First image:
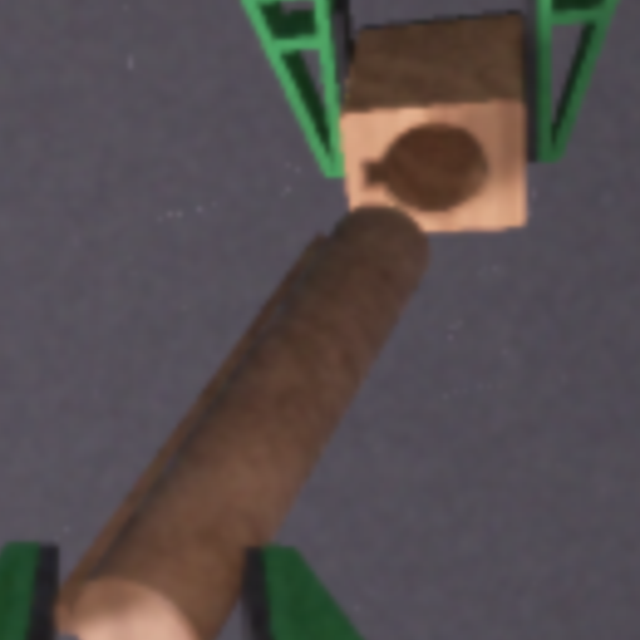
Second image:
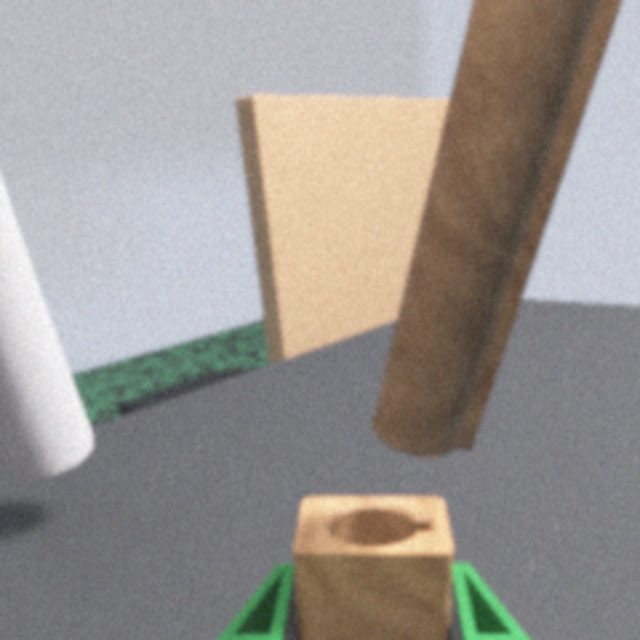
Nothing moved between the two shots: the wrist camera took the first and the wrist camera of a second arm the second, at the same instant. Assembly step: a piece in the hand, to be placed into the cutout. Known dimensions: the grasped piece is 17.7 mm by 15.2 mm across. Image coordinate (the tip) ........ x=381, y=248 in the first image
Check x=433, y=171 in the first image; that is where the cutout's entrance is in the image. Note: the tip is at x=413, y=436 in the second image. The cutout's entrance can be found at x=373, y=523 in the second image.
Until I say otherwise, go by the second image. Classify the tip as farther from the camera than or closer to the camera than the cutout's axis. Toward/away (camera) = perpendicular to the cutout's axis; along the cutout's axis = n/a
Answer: farther
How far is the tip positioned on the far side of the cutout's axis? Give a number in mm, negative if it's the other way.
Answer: 3.0
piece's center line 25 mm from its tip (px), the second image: x=453, y=294
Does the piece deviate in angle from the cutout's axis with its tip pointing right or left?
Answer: left
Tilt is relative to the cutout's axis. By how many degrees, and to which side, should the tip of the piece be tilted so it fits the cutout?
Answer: 12° to the right
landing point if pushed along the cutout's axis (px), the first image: x=389, y=190
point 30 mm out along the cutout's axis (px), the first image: x=422, y=289
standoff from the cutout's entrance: 15.6 mm
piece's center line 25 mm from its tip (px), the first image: x=326, y=334
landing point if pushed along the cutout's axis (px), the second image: x=411, y=516
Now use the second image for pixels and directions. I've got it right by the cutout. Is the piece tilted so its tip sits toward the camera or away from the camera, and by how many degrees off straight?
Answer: Tip away from the camera, 7°
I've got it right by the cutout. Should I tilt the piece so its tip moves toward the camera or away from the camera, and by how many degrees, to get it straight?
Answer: Tip toward the camera, 7°
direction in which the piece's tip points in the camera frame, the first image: [0.42, -0.60, 0.68]
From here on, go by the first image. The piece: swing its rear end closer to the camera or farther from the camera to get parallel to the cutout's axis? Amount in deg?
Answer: 6 degrees farther
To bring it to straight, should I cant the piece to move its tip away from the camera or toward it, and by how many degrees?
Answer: Tip toward the camera, 6°
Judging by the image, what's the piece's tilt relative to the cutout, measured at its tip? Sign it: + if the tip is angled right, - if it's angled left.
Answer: 13°
